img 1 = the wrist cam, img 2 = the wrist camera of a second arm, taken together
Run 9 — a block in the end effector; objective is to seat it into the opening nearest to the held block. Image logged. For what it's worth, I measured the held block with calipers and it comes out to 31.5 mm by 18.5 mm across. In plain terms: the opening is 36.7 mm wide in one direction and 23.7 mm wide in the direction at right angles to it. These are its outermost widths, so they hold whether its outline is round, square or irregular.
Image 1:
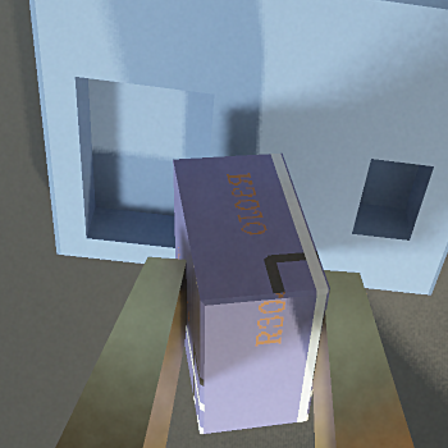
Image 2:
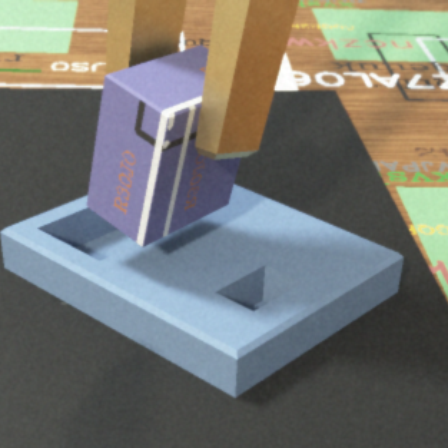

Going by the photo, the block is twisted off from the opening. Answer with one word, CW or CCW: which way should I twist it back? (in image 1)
CW

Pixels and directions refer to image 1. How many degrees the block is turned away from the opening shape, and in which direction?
2.9° counterclockwise

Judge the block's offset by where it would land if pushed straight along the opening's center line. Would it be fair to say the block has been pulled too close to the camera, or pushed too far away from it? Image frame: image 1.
pushed

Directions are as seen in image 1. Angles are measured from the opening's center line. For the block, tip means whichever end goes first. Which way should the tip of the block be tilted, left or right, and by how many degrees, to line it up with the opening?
Right, 12.9 degrees

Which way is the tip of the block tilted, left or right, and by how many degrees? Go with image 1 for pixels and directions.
Left, 12.9 degrees

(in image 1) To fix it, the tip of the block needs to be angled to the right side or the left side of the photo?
It needs to be angled to the right side.

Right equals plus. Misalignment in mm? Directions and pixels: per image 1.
16.2 mm

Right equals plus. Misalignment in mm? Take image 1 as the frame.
16.2 mm

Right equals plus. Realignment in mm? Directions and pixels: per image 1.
-16.2 mm
